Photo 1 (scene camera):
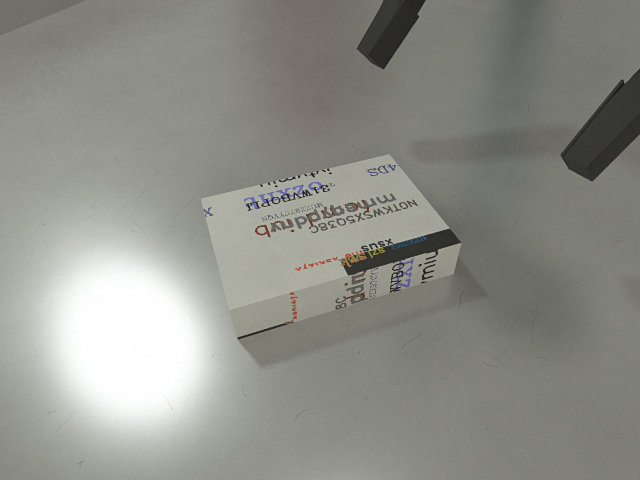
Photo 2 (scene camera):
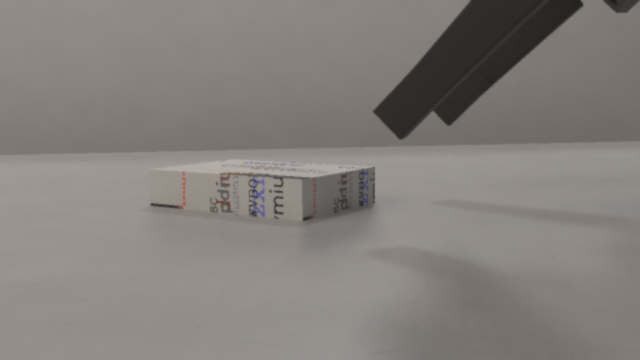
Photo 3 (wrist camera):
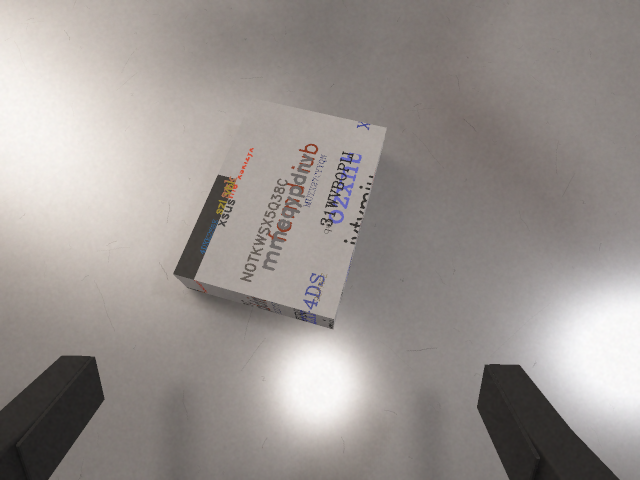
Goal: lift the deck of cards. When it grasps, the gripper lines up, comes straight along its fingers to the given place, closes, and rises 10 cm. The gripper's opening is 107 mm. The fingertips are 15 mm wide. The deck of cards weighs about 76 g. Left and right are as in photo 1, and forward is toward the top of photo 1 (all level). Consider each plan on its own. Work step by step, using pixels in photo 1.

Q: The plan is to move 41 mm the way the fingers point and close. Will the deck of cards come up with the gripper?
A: Open fingertips: (329, 132) and (490, 252)
Their height above the table: 12 mm
Way in: clear.
The fingers overlap it by 8 mm from their tips.
They meet a corner or a slope.
That's too steep for friction to hold.
Answer: No.

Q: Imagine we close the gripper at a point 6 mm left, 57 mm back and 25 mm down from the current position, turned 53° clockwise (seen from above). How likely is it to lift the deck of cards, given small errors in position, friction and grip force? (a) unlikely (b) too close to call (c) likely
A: Open fingertips: (436, 357) and (475, 160)
Their height above the table: 15 mm
Way in: clear.
The fingers overlap it by 1 mm from their tips.
They meet a corner or a slope.
That's too steep for friction to hold.
Answer: a

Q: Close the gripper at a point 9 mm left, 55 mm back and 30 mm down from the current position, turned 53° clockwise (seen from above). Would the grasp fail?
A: Open fingertips: (424, 360) and (466, 167)
Their height above the table: 11 mm
Way in: clear.
The fingers overlap it by 7 mm from their tips.
They meet a corner or a slope.
That's too steep for friction to hold.
Answer: Yes

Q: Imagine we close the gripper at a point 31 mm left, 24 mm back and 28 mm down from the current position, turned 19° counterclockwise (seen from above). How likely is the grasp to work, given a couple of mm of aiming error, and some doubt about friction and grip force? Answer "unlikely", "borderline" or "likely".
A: Open fingertips: (289, 153) and (503, 241)
Their height above the table: 12 mm
Way in: clear.
The fingers overlap it by 15 mm from their tips.
They meet a corner or a slope.
That's too steep for friction to hold.
Answer: unlikely

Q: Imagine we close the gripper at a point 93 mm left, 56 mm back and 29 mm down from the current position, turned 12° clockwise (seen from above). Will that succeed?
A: Open fingertips: (204, 175) and (273, 361)
Their height above the table: 12 mm
Way in: clear.
The fingers overlap it by 15 mm from their tips.
Width at the pads: 63 mm
Once gripped, the pads press on it head-on.
Weight: about 76 g
Center of mass: (323, 235)
The pads can hold that.
Answer: Yes
